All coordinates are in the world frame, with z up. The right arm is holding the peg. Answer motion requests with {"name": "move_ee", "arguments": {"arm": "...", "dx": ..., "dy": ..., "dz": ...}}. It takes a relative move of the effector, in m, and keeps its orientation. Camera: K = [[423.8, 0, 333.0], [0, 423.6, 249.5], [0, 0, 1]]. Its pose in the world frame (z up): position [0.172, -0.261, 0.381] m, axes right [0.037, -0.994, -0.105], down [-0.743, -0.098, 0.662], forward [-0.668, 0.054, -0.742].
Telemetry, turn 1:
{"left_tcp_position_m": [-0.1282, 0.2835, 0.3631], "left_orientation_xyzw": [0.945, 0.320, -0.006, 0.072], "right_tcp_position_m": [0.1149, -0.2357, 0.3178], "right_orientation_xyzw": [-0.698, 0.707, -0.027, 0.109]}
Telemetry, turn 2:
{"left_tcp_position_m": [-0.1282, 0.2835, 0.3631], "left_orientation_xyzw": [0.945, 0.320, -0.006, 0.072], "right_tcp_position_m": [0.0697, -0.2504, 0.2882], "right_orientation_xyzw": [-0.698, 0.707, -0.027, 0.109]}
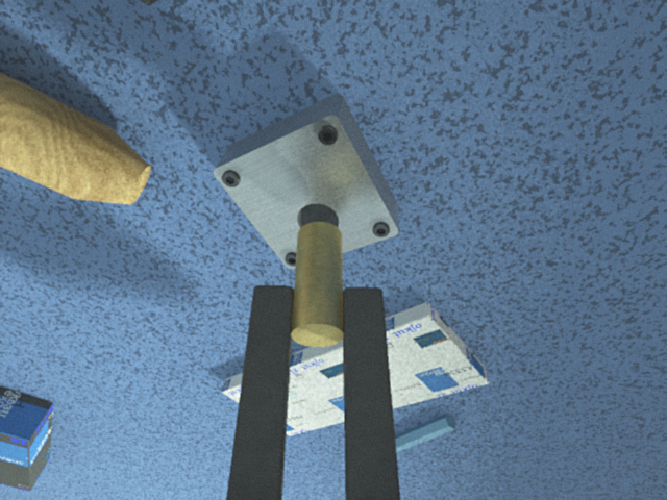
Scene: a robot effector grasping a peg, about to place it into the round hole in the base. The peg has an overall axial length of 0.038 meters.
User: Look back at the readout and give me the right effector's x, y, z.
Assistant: [0.0697, -0.2504, 0.2882]
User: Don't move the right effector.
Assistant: {"name": "move_ee", "arguments": {"arm": "right", "dx": 0.0000, "dy": 0.0000, "dz": 0.0000}}
